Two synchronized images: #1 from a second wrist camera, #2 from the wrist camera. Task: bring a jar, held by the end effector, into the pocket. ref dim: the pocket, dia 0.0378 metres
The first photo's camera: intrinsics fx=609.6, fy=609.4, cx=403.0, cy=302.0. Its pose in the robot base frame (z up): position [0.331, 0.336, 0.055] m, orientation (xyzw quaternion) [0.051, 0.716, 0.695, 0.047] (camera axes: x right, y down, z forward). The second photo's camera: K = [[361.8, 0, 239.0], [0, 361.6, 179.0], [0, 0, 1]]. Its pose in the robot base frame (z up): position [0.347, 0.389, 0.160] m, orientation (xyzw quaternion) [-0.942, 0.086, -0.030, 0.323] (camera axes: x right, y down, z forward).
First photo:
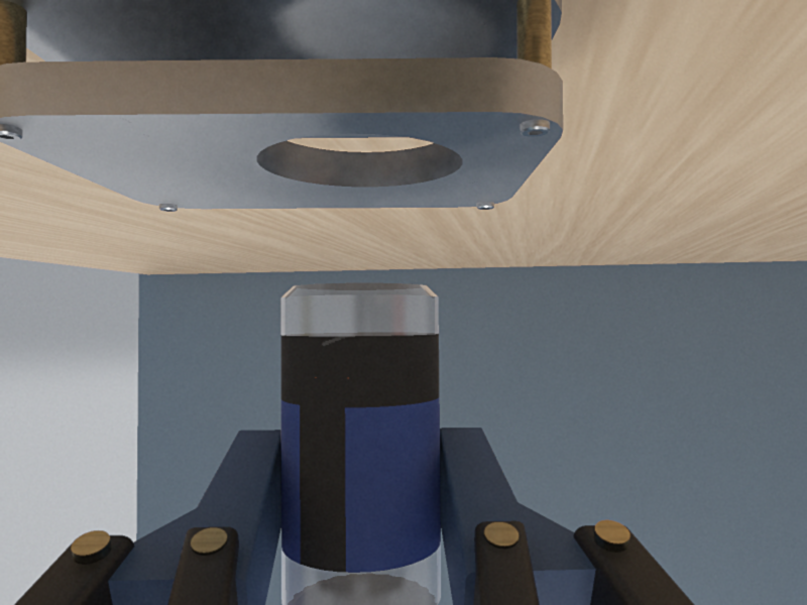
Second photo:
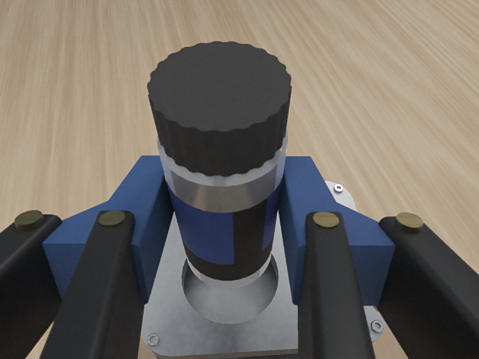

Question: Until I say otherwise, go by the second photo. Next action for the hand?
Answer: It's lined up and straight, so push it straight in.
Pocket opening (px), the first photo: (360, 164)
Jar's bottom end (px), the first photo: (360, 287)
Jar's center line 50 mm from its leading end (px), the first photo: (361, 564)
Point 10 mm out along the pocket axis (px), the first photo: (360, 218)
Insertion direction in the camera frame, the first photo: [0.00, -1.00, 0.03]
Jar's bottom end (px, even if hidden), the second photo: (229, 250)
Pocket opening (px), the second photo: (230, 273)
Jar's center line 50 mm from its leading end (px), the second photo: (223, 149)
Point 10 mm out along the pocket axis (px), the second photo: (229, 262)
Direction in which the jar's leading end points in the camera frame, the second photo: [0.00, 0.61, 0.79]
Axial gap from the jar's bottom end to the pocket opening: 22.8 mm
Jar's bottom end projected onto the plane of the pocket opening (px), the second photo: (230, 277)
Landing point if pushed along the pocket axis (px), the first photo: (360, 162)

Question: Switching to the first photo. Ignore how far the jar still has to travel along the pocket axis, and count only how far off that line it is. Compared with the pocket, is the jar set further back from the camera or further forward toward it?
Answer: Further forward
